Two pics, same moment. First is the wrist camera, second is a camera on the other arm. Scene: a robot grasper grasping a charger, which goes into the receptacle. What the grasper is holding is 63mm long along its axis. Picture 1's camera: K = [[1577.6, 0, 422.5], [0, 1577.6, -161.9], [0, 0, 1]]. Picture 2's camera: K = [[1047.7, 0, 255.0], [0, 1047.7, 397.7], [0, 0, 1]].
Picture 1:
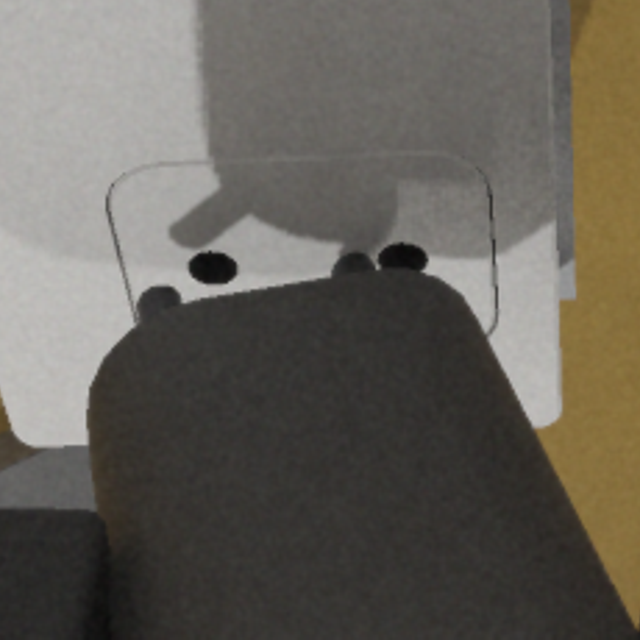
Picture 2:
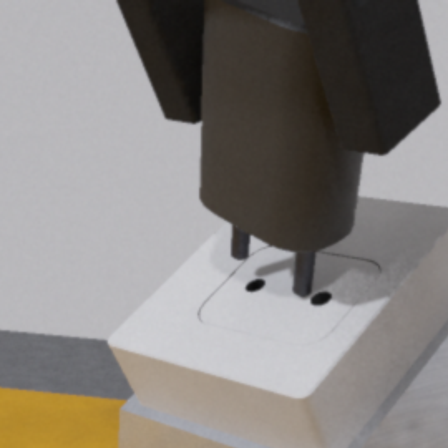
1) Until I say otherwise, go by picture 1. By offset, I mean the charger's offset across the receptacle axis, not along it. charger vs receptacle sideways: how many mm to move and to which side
4.8 mm, right
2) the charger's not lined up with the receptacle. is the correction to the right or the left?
to the right
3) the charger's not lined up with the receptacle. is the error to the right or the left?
to the left
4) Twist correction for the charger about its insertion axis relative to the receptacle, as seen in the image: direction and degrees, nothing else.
counterclockwise 6°
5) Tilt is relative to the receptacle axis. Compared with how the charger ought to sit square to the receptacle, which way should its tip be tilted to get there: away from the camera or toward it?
Toward it
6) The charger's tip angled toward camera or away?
away
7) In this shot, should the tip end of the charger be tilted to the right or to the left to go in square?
It should be tilted to the right.
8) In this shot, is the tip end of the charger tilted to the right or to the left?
It's tilted to the left.
